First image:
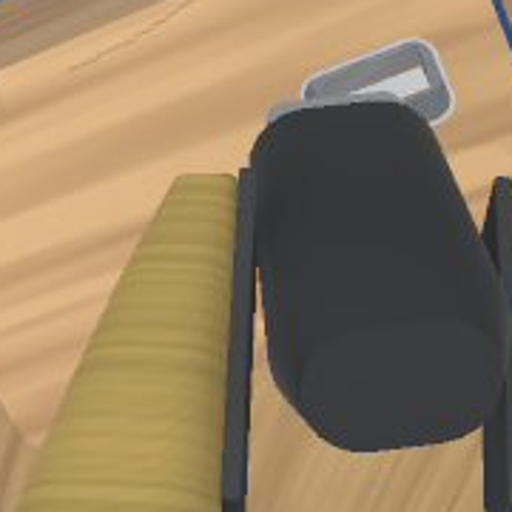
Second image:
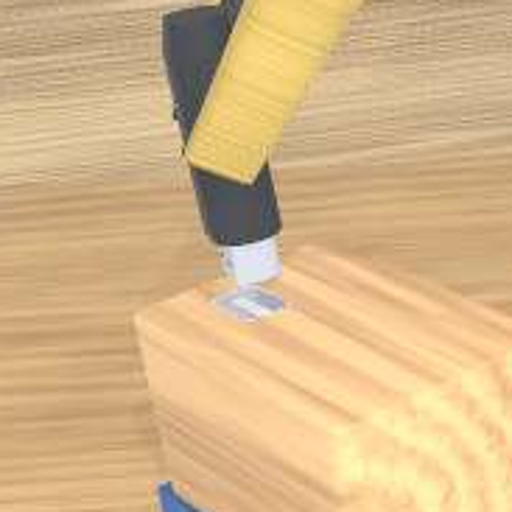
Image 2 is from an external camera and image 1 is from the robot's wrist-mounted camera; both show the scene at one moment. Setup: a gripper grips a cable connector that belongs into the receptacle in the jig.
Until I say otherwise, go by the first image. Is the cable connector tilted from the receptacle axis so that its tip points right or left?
left
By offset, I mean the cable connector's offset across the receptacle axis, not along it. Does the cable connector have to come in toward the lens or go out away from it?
in
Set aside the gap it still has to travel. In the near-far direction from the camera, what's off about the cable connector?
It's too far from the camera.
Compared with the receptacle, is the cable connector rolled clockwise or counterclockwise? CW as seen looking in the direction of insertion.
clockwise
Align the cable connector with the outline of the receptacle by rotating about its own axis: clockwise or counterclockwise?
counterclockwise
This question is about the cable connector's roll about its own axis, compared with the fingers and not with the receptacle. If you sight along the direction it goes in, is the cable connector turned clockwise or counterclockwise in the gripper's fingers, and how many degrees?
Counterclockwise, 7 degrees
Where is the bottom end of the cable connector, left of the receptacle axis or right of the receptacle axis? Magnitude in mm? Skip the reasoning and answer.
4.1 mm left
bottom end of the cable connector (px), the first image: (335, 136)
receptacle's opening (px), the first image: (377, 98)
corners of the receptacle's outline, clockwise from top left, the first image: (297, 84), (425, 35), (456, 111), (331, 159)
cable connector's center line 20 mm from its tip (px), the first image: (360, 227)
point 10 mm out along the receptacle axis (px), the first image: (381, 137)
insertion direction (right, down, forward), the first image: [-0.01, -0.44, 0.90]
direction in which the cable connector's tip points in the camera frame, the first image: [-0.10, -0.42, 0.90]
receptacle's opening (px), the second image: (250, 302)
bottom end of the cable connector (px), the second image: (253, 272)
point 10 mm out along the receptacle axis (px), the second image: (240, 249)
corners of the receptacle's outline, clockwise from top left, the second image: (210, 301), (251, 284), (292, 304), (249, 321)
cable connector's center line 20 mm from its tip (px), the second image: (227, 159)
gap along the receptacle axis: 7.2 mm
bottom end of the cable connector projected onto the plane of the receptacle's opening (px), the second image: (260, 310)
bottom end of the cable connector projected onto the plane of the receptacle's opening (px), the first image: (335, 107)
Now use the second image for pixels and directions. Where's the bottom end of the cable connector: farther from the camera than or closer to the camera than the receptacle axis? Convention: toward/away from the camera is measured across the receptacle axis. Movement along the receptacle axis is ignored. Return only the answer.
closer
